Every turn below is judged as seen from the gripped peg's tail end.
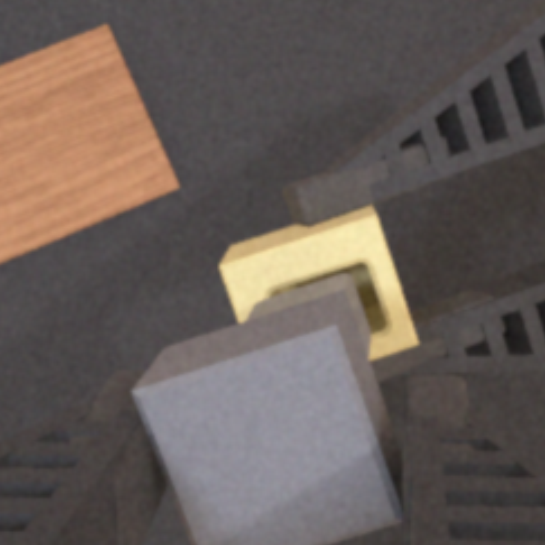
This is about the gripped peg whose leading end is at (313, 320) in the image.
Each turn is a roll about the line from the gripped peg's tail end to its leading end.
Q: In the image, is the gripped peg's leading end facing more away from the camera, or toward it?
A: away
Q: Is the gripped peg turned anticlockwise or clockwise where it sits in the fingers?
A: anticlockwise
